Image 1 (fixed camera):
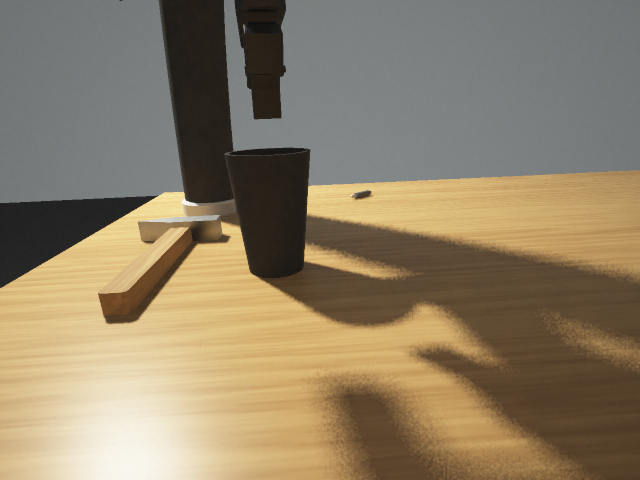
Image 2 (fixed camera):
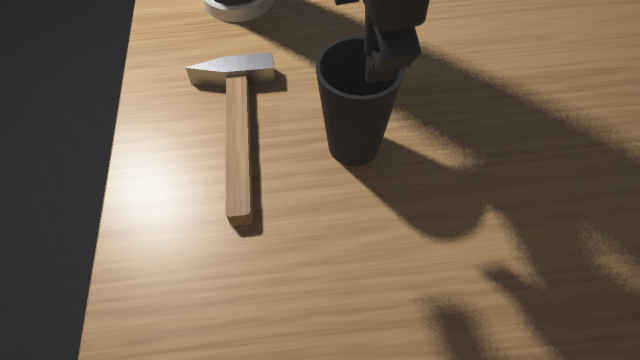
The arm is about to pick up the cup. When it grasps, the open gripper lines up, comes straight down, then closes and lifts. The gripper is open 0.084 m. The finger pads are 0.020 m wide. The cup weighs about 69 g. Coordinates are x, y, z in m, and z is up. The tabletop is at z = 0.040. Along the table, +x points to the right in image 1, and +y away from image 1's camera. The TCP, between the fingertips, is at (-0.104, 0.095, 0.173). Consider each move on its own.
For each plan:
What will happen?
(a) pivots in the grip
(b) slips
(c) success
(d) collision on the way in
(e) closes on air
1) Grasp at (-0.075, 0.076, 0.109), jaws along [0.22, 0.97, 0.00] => b
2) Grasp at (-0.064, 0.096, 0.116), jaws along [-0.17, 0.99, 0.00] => b
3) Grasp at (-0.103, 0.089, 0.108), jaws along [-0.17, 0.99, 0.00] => c
